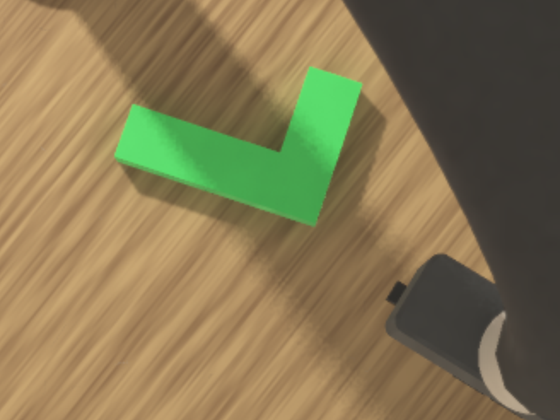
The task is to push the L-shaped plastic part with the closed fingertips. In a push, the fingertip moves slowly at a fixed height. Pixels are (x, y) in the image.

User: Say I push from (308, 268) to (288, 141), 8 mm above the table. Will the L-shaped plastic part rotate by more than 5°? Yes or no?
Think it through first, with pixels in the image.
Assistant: In the image, it goes mostly up.
The center of mass is at (253, 152).
The push's line passes right of the center of mass.
Pushing up, right of the center of mass, turns it counterclockwise.
Answer: Yes
